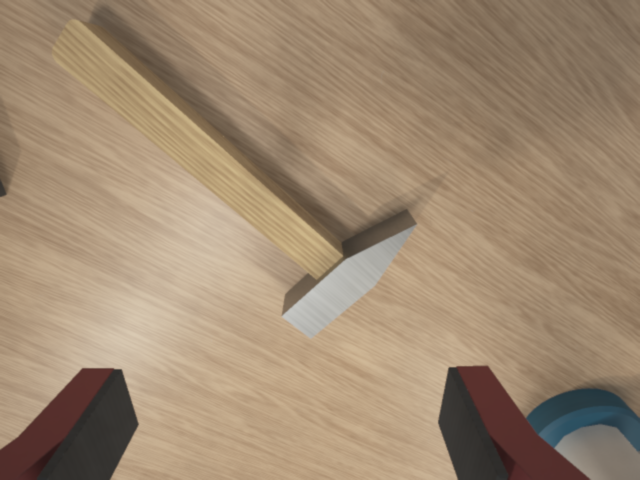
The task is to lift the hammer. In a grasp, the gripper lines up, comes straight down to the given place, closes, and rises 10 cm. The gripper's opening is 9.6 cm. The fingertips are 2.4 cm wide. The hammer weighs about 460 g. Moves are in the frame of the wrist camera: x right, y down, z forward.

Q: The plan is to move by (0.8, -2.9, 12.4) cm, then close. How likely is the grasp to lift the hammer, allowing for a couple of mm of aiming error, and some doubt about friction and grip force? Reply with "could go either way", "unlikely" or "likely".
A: likely

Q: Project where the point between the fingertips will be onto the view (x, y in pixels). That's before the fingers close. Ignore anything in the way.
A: (316, 269)

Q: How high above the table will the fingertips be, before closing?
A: 0.6 cm

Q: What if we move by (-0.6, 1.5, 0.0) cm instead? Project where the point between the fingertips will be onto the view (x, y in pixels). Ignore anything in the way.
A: (267, 445)

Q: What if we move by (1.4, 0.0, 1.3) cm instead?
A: (331, 378)

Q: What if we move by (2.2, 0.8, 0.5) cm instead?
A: (357, 413)
